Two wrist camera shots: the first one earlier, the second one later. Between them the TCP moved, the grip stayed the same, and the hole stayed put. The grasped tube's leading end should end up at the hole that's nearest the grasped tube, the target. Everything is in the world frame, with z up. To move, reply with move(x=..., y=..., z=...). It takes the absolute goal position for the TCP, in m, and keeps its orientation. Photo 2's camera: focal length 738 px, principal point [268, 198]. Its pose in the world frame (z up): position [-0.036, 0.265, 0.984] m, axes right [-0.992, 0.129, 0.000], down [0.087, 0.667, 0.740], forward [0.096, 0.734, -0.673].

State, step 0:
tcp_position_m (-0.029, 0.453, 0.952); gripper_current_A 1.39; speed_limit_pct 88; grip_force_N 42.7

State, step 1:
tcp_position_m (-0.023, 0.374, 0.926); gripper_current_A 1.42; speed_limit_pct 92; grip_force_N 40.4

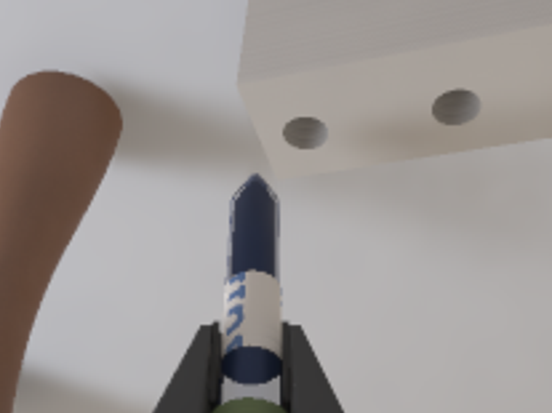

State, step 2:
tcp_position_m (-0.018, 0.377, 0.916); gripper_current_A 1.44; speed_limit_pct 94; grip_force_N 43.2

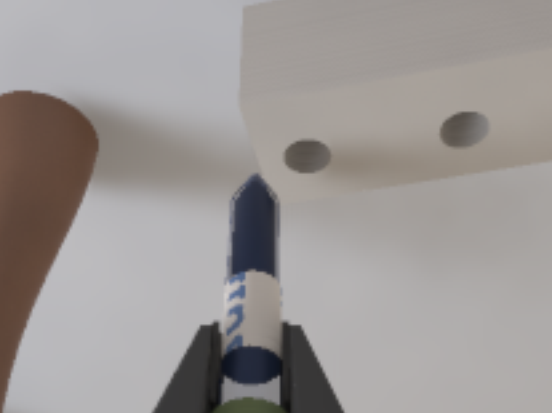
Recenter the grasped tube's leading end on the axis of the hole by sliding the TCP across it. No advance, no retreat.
move(x=-0.030, y=0.378, z=0.916)
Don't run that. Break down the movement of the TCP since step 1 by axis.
(0.005, 0.003, -0.010)
